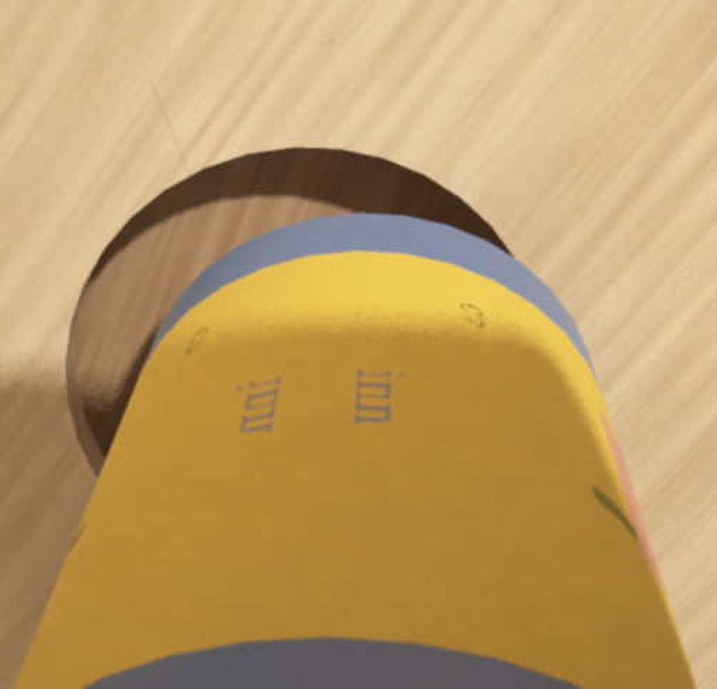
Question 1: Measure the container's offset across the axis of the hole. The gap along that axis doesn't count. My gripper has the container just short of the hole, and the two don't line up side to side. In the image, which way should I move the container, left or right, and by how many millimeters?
Left, 7 mm
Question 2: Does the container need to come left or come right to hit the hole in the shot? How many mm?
Left, 7 mm
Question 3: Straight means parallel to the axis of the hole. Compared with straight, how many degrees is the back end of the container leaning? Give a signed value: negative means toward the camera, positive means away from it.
+10°
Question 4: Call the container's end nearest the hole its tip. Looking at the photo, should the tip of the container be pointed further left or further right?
It should be pointed further left.
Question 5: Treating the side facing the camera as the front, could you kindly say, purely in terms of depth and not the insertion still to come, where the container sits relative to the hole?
Behind it
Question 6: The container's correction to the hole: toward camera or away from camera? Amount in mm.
Toward camera, 2 mm.
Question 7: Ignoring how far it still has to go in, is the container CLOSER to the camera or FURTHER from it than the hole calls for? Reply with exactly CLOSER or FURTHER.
FURTHER
